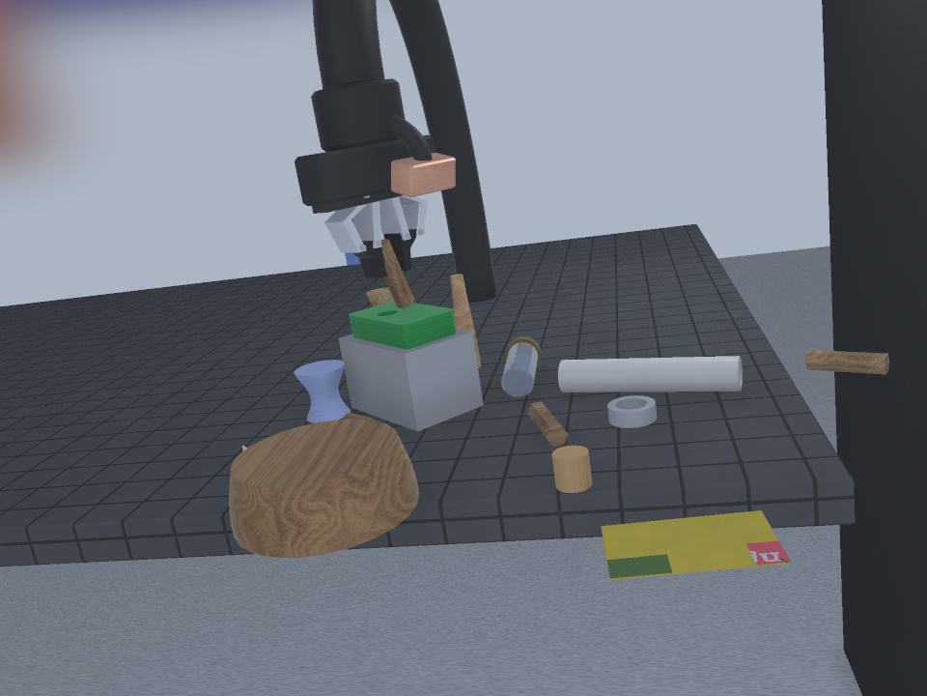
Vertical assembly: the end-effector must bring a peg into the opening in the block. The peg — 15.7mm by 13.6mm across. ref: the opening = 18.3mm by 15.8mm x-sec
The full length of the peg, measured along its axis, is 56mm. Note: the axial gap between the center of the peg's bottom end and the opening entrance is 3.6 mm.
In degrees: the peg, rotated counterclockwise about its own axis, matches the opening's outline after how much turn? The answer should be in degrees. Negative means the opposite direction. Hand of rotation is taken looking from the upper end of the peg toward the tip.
-7
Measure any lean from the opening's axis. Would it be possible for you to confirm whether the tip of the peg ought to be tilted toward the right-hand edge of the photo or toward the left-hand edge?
It ought to be tilted toward the left-hand edge.
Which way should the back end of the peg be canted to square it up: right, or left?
It should be canted right.
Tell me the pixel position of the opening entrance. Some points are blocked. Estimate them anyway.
(387, 313)
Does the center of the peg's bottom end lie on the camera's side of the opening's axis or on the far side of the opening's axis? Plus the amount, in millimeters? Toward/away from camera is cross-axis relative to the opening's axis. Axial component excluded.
Can't tell exactly from this view: probably between 2.0 mm to the far side and 18.0 mm to the far side. A closer look or another angle would help.
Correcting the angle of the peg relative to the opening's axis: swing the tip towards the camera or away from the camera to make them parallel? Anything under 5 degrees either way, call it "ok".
Towards
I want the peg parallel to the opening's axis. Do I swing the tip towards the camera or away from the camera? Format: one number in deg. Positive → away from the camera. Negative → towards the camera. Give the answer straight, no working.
-12
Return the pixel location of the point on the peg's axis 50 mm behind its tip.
(382, 250)
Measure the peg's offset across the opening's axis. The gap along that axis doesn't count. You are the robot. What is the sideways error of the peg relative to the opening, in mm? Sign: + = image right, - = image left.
+16.6 mm
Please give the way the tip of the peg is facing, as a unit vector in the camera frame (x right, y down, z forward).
[0.34, 0.82, 0.46]
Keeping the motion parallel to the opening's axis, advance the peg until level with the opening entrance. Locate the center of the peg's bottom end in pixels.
(406, 307)
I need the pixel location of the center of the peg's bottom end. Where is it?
(406, 303)
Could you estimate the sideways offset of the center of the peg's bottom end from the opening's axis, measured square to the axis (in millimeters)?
19.0 mm
